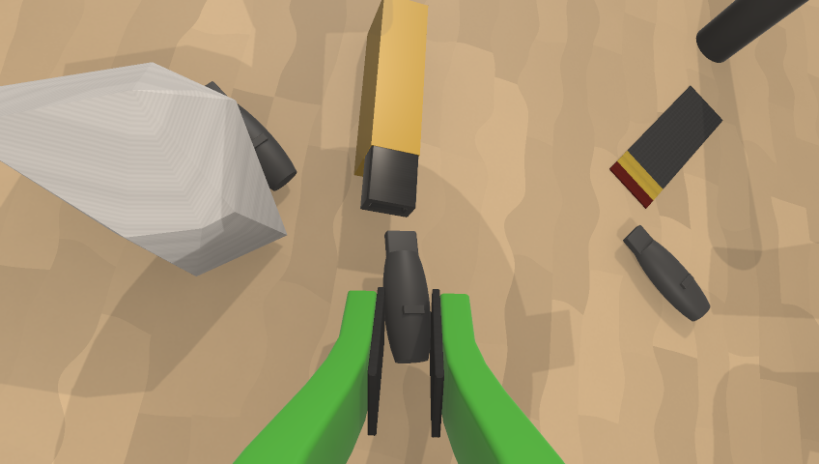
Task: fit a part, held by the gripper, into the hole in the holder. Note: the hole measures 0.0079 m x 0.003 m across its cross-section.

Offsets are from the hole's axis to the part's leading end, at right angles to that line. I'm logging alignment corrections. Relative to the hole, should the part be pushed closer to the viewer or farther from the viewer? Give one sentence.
It should be pushed closer to the viewer.
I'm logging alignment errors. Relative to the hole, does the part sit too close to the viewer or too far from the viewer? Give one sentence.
It sits too far from the viewer.
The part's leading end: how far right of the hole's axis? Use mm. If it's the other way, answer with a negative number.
3.3
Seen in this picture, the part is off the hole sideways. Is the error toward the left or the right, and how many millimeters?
Toward the right, 3.3 mm
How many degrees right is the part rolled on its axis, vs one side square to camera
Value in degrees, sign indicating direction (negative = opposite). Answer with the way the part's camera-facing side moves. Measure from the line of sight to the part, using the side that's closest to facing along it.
19
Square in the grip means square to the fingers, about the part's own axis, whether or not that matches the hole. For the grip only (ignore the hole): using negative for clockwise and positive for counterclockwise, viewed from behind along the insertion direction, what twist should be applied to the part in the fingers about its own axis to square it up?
18°
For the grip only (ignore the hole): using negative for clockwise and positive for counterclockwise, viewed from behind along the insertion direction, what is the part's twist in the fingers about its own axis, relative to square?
-18°
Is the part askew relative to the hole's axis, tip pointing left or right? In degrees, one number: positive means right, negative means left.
-8
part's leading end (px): [400, 232]
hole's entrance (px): [387, 208]
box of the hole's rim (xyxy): [370, 203, 405, 213]
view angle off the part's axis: 70°
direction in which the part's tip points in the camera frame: [-0.09, -0.94, 0.34]
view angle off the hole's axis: 67°
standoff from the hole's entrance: 4.9 mm
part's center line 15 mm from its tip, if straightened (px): [396, 295]
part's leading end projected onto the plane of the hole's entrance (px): [401, 213]
